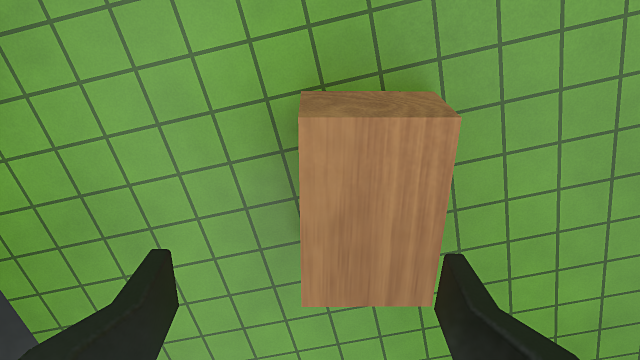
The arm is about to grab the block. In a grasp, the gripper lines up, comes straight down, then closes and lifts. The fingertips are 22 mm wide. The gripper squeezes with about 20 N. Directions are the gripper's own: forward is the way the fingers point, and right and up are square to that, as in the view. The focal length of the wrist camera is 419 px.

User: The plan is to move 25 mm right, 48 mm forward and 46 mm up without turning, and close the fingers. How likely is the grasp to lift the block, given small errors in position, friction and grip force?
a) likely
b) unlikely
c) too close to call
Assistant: a
